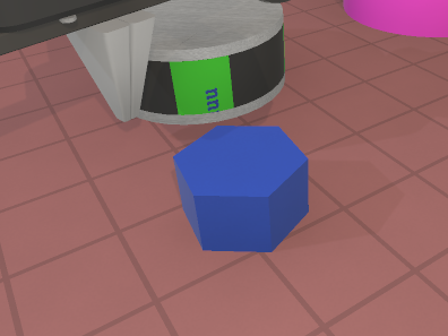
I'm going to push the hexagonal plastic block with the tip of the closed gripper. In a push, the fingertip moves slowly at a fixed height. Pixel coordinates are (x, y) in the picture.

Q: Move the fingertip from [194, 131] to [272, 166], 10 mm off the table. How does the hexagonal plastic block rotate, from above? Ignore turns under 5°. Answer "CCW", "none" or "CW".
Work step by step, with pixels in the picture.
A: In the picture, it goes mostly right.
The center of mass is at [242, 185].
The push's line passes above the center of mass.
Pushing right, above the center of mass, turns it clockwise.
Answer: CW
